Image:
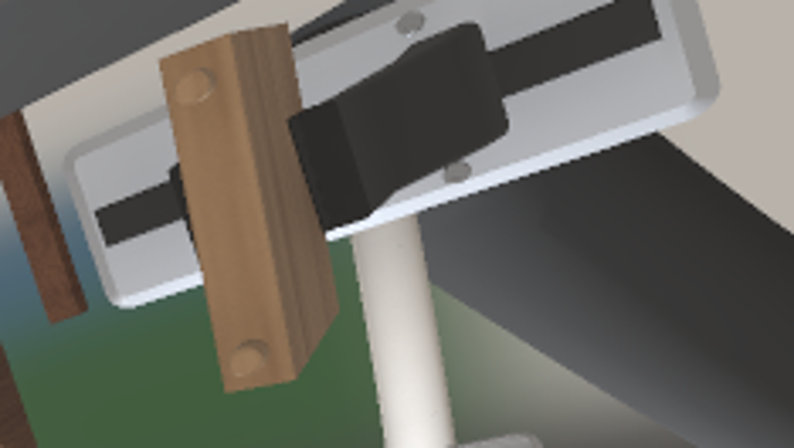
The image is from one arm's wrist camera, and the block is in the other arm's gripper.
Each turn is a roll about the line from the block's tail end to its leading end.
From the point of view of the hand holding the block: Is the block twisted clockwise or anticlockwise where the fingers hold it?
Anticlockwise

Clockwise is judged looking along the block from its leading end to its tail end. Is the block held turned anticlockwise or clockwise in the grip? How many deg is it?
Clockwise, 6°
